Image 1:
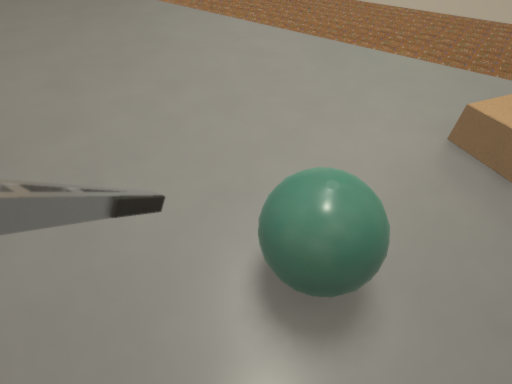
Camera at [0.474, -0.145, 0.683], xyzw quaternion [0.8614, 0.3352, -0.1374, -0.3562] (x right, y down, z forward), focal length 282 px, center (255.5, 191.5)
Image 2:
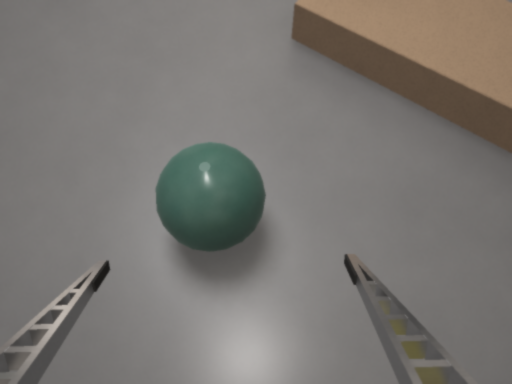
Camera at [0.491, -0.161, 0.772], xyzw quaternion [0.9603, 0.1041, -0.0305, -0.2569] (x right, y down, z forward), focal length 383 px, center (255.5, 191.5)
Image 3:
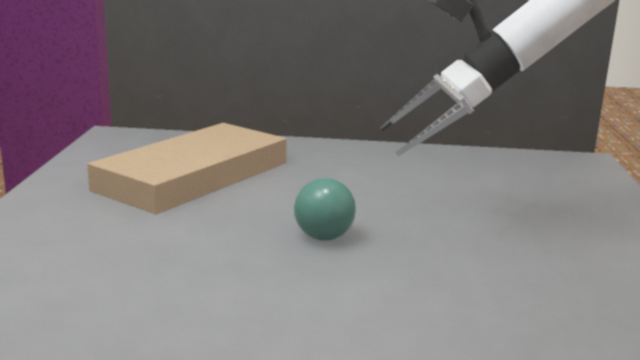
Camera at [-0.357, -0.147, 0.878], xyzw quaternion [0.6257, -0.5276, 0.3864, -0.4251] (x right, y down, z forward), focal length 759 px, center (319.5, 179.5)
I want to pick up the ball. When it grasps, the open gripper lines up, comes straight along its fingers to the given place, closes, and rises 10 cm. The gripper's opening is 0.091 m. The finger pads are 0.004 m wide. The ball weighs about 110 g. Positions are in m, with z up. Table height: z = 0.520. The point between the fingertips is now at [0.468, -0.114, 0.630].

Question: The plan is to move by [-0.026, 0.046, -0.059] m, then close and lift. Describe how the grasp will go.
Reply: It slips out as the fingers close.

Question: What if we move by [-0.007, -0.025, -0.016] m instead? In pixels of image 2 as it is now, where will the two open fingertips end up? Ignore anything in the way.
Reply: [81, 333] and [312, 327]
